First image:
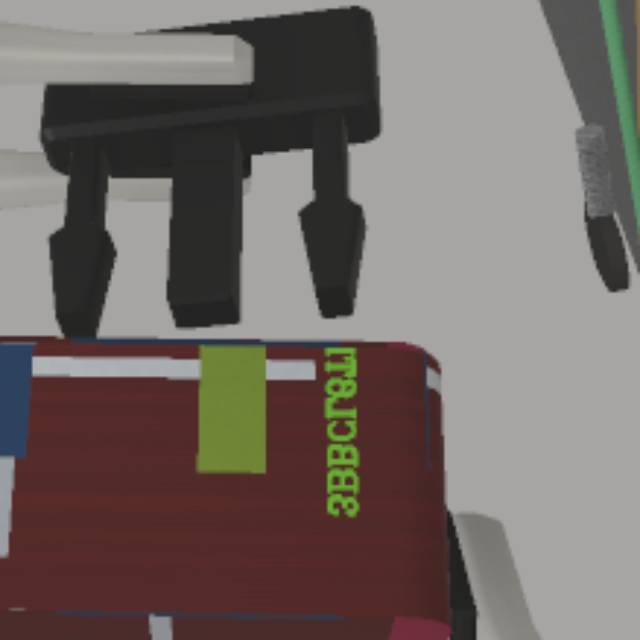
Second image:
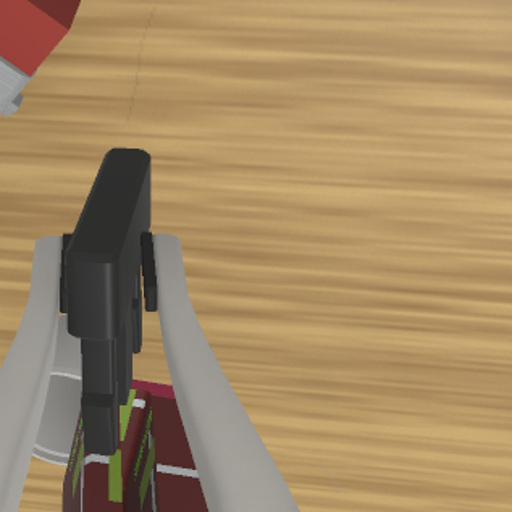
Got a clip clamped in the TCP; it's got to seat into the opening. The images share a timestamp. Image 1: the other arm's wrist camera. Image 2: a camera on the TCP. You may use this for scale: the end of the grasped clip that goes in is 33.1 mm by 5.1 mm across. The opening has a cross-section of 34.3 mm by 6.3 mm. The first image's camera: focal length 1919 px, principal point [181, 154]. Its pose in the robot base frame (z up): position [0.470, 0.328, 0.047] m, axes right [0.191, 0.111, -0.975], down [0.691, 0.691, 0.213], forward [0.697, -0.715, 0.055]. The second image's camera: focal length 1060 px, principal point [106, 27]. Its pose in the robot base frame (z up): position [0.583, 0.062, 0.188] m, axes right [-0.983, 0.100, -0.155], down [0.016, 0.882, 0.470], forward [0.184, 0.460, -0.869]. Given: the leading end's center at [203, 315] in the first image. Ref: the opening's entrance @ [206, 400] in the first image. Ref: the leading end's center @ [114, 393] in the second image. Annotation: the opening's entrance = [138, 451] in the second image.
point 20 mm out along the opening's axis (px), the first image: [210, 212]
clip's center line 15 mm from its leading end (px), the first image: [207, 200]
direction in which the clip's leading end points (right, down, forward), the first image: [-0.03, 0.75, -0.65]
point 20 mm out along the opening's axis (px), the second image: [162, 358]
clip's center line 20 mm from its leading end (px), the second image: [113, 293]
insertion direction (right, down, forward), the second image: [-0.20, 0.93, 0.32]
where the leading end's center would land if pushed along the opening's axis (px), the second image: [101, 448]
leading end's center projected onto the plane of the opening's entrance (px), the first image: [201, 425]
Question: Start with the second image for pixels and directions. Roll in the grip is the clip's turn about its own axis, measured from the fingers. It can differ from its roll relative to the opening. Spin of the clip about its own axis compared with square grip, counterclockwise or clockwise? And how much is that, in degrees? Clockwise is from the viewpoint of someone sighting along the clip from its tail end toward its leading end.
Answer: 10.7° clockwise
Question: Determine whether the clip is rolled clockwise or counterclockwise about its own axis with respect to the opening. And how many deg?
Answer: 10.7° clockwise
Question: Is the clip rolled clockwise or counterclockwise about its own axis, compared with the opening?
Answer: clockwise
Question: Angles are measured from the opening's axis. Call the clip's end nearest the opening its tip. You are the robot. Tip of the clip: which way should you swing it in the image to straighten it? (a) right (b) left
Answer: b
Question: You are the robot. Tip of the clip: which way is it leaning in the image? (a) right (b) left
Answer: a
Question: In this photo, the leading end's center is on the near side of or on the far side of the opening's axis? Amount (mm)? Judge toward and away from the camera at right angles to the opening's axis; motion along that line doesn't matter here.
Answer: 1.9 mm to the near side
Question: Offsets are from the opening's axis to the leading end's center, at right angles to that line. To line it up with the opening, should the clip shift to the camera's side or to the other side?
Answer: the other side
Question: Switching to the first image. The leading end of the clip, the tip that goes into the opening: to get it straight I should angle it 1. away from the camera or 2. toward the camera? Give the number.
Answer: 1
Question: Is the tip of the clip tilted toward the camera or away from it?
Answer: toward
